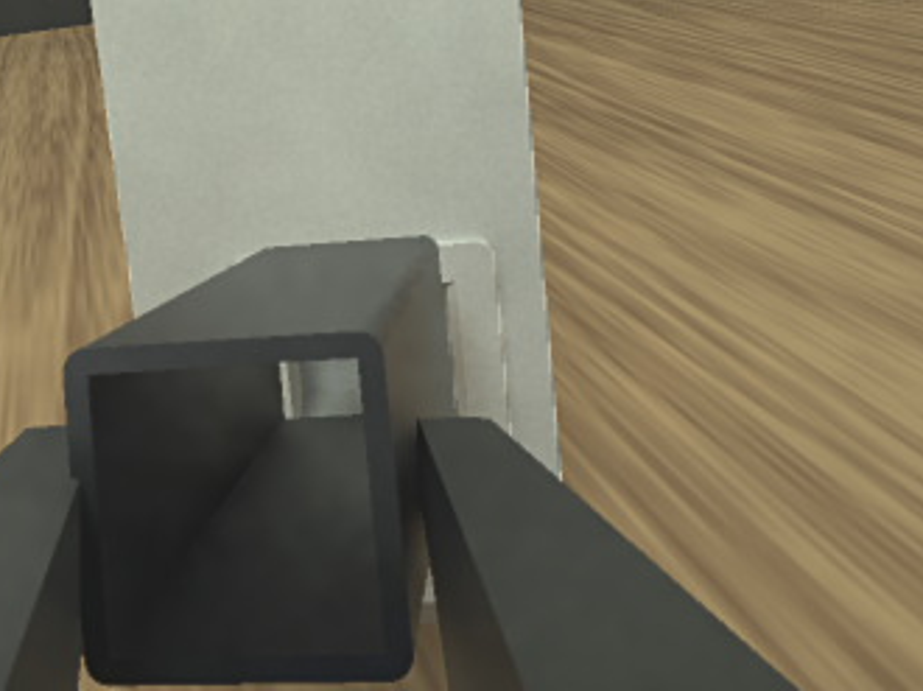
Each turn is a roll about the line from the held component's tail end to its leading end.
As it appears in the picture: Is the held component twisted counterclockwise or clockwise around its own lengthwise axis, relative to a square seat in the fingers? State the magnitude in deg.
counterclockwise, 4.4 deg
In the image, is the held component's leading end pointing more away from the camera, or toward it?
away
